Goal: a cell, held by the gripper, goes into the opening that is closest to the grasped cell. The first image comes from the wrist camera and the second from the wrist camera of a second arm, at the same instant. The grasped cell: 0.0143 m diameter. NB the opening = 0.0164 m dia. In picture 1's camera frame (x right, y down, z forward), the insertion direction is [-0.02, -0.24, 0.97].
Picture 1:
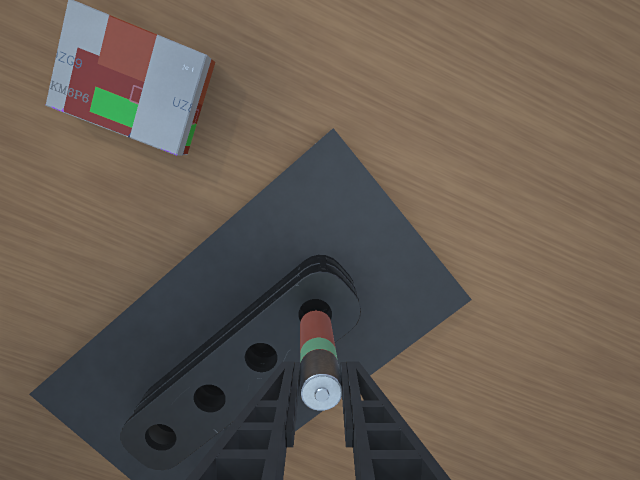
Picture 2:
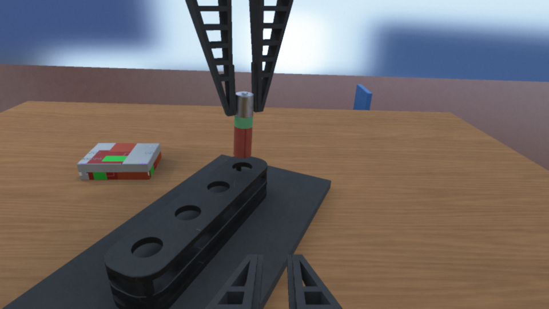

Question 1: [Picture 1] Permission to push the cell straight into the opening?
Yes. It's lined up and straight, so slide it straight in.
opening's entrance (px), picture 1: [315, 314]
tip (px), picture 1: [315, 324]
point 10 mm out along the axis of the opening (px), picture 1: [315, 323]
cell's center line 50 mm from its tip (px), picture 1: [321, 393]
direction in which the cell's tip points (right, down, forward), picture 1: [-0.05, -0.25, 0.97]
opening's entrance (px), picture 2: [242, 166]
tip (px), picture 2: [242, 154]
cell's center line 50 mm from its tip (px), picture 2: [244, 93]
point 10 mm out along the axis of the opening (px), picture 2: [242, 155]
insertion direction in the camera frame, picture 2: [-0.04, 0.90, 0.43]
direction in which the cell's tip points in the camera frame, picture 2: [-0.08, 0.90, 0.43]
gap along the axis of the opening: 10.9 mm
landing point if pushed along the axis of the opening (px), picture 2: [242, 166]
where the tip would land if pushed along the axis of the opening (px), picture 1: [315, 314]
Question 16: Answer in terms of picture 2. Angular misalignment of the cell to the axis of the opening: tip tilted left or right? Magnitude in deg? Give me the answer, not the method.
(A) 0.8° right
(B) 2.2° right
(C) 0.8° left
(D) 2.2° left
D
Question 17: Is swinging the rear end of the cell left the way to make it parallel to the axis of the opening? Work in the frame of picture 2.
yes
